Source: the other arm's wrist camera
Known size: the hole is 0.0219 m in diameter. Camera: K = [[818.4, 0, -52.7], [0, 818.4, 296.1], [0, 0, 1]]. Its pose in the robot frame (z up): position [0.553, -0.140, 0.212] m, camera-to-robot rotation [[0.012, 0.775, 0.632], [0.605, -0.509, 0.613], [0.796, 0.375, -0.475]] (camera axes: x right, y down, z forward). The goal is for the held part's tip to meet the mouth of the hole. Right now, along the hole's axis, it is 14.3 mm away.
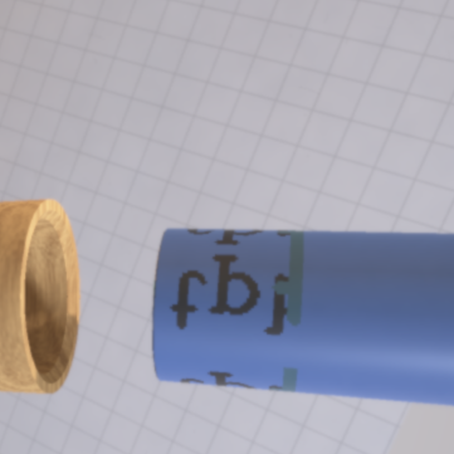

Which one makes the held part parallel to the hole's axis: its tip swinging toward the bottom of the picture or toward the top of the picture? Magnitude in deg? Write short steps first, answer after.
Tip at (162, 304)
30 mm back along its center line: (409, 317)
If it were straight, that would be at (411, 305)
The difference has a component of 12.0 px toward the bottom of the picture
At about 8.12 px/mm, that's 12.0 / 8.12 = 1.5 mm
Its back end leans asin(1.5 / 30) = 3° that way, so its tip points toward the top of the picture
Answer: Down, 3°

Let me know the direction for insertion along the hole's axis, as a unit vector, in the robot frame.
[0.26, -0.29, -0.92]

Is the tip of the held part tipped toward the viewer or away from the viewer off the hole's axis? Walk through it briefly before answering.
If it were straight, the held part would be seen about 80° from end-on
It's seen about 83° from end-on
Its back end leans 83 - 80 = 3° away from the viewer, so its tip points toward the viewer
Answer: Toward

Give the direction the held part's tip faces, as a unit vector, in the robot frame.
[0.19, -0.31, -0.93]

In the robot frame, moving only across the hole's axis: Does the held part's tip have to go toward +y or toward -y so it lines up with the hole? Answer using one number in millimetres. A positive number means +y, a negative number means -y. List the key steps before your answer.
Move toward the bottom of the picture ≈ -1.1 mm, along [0.77, -0.51, 0.38]
Move away from the viewer ≈ -4.1 mm, along [0.58, 0.81, -0.09]
y: -1.1 × -0.51 + -4.1 × 0.81 = -2.8 mm
Answer: -2.8

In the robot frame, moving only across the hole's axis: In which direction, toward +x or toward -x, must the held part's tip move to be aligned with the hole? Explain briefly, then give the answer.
Move toward the bottom of the picture ≈ -1.1 mm, along [0.77, -0.51, 0.38]
Move away from the viewer ≈ -4.1 mm, along [0.58, 0.81, -0.09]
x: -1.1 × 0.77 + -4.1 × 0.58 = -3.2 mm
Answer: -x

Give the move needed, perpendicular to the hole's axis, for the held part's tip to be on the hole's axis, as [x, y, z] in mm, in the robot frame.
[-3.2, -2.7, 0.0]

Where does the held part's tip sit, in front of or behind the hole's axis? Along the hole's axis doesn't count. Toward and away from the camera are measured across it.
Behind

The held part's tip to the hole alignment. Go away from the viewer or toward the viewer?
Toward

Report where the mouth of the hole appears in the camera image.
(53, 296)

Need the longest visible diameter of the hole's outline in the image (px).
156 px

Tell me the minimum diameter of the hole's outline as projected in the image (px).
47 px

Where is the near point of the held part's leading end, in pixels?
(151, 304)

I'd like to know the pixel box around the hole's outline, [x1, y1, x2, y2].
[27, 218, 75, 374]

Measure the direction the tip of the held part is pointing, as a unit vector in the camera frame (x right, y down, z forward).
[-0.93, -0.05, 0.37]

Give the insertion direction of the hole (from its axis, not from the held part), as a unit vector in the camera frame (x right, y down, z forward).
[-0.91, 0.00, 0.42]

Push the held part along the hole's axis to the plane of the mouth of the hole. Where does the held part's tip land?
(62, 304)
